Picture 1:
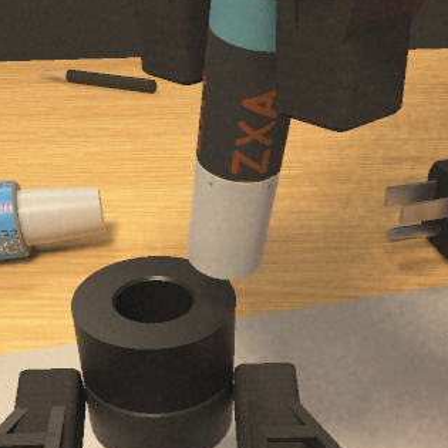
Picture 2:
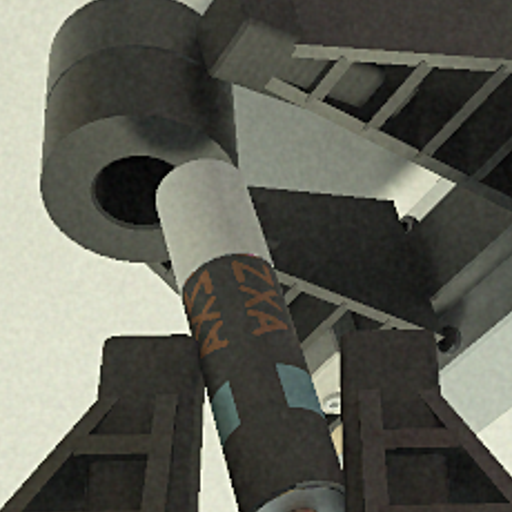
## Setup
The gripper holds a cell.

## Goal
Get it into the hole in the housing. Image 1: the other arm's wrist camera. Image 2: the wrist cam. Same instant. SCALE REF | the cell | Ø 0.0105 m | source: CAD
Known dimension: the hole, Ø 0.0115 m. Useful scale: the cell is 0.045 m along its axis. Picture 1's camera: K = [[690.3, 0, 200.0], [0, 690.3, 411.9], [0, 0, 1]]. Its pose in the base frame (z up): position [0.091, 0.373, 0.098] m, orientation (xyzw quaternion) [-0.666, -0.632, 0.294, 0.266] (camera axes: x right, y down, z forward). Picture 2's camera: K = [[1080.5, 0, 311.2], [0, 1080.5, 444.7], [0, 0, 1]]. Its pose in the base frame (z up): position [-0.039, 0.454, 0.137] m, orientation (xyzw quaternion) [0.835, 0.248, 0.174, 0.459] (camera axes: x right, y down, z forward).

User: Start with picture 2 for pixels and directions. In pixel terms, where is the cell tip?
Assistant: [200, 192]
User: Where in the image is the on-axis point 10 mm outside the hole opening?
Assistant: [142, 253]
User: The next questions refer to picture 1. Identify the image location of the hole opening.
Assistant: [153, 298]
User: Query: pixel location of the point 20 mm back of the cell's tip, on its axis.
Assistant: [244, 119]
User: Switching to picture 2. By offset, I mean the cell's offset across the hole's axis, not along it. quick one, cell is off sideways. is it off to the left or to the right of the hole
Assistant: to the right
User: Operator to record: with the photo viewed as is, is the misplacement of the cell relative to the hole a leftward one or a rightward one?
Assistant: Rightward
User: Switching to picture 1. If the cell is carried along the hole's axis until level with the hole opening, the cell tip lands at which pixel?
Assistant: [223, 305]
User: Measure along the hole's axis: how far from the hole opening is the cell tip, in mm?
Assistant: 8.0 mm
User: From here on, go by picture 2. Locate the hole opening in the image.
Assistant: [141, 194]
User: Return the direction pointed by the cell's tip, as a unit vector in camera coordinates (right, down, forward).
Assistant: [-0.26, -0.81, 0.53]
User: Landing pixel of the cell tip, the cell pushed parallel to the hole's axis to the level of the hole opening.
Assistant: [198, 145]
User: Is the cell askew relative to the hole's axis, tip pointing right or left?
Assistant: Left
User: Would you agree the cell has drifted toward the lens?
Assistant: Yes
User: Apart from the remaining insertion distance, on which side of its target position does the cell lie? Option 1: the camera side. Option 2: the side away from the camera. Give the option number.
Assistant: 1
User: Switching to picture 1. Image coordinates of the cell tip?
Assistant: [224, 256]
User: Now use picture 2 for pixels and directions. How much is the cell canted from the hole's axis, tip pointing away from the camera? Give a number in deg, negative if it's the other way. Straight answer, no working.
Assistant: 1
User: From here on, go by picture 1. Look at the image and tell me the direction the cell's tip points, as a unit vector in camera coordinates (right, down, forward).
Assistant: [-0.09, 0.62, 0.78]
